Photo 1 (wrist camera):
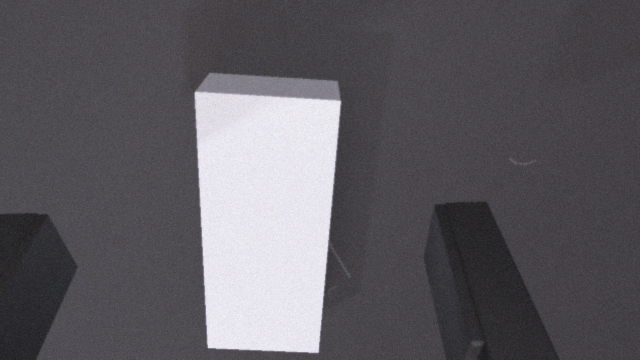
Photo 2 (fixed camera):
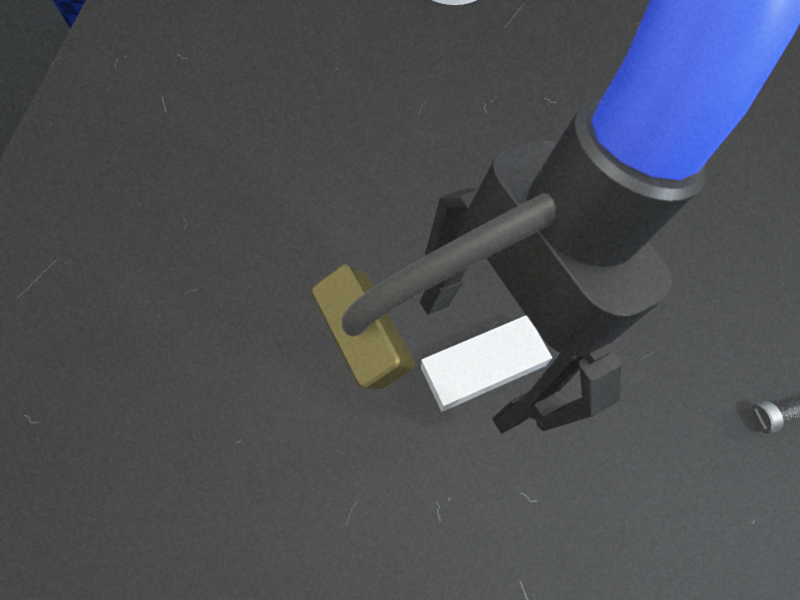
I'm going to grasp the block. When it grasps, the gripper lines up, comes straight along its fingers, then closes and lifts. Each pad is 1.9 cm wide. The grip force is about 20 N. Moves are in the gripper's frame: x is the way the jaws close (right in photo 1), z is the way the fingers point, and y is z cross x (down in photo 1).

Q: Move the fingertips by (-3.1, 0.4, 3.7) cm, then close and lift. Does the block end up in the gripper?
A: No
